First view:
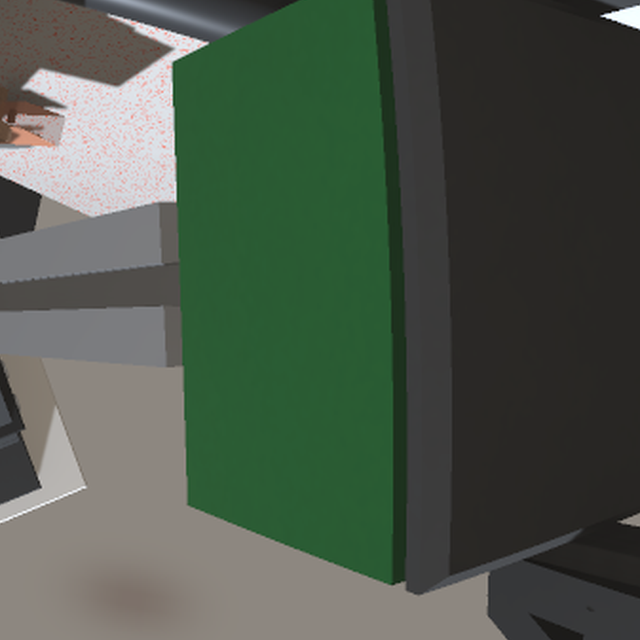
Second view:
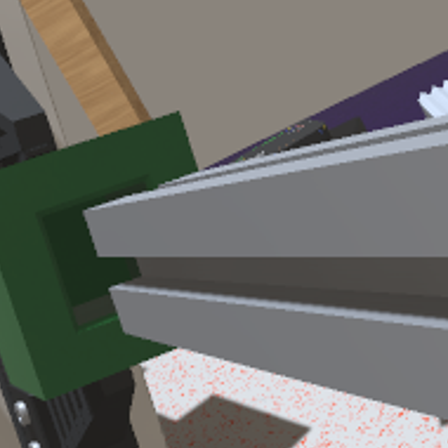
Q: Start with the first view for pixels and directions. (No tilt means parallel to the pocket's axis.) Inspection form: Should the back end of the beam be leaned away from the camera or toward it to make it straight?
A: The back end should be leaned 4° away from the camera.
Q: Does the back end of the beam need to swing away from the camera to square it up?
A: Yes
